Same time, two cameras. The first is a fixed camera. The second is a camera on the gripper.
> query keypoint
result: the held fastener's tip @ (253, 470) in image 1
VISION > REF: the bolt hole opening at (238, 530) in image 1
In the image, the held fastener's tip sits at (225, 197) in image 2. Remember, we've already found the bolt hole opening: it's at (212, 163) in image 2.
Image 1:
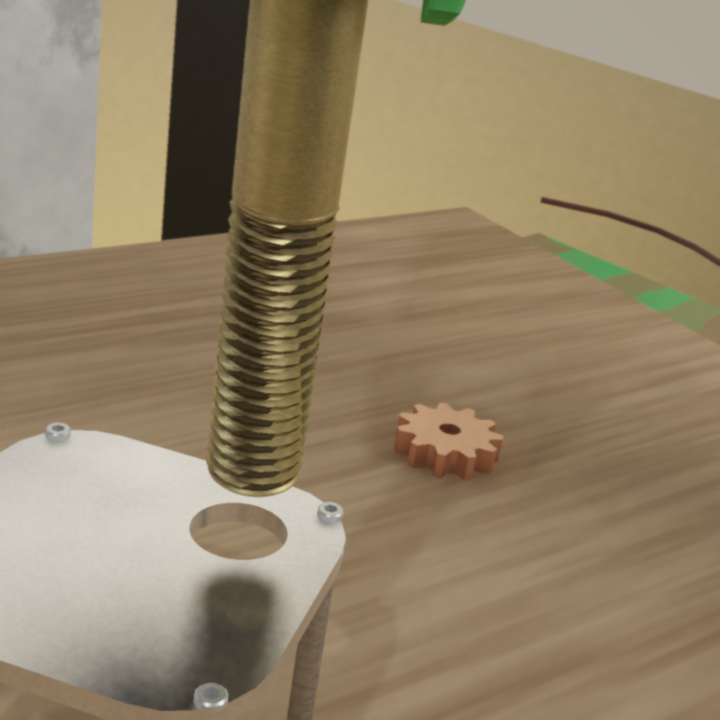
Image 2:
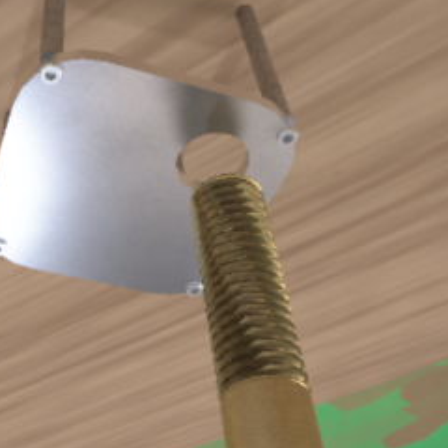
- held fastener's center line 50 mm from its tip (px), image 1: (286, 193)
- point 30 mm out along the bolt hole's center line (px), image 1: (255, 375)
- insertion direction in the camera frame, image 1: [-0.14, 0.89, 0.44]
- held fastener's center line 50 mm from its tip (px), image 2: (265, 403)
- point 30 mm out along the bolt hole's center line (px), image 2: (231, 255)
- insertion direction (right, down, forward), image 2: [0.00, -0.71, 0.71]
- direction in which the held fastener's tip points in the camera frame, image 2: [-0.01, -0.77, 0.64]
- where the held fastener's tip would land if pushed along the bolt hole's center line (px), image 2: (218, 163)
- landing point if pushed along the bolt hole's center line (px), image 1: (246, 530)

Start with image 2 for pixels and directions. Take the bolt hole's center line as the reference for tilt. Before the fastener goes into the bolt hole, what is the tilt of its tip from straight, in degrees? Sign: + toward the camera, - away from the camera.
+5°

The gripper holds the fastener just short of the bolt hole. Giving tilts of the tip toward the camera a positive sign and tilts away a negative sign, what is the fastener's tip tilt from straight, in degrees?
+5°

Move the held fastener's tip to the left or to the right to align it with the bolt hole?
left

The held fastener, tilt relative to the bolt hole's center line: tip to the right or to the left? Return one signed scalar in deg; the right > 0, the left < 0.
1
